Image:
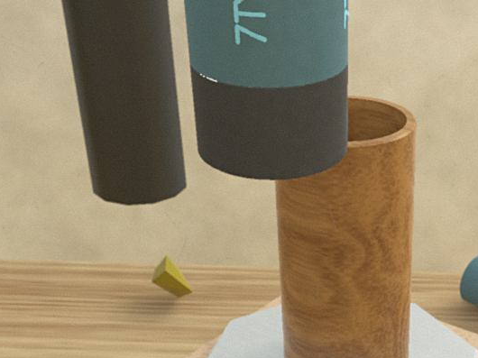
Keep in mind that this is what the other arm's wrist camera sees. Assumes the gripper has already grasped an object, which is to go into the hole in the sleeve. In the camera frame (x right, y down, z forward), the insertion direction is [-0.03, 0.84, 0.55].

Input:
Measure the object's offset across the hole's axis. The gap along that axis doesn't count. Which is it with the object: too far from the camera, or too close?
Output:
Too close to the camera, 35.7 mm.
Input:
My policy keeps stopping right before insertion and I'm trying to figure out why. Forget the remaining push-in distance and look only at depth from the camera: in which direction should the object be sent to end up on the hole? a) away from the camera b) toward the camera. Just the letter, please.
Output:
a
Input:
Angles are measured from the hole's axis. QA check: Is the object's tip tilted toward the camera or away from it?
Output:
The tip is tilted 3° away from the camera.
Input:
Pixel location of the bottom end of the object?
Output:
[273, 148]
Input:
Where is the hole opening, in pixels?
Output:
[344, 118]
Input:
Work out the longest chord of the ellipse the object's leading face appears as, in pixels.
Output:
149
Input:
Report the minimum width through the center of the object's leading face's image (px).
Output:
63
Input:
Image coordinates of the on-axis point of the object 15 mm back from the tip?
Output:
[269, 64]
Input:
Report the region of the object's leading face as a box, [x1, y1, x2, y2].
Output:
[198, 118, 347, 181]
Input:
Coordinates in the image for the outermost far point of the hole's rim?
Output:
[342, 97]
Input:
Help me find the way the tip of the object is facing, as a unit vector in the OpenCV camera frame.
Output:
[-0.05, 0.81, 0.59]
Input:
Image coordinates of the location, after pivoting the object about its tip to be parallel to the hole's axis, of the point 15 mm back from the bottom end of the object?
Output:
[268, 63]
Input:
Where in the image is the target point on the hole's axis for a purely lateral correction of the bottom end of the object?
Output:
[344, 83]
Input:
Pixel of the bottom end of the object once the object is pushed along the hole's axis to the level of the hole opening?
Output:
[275, 187]
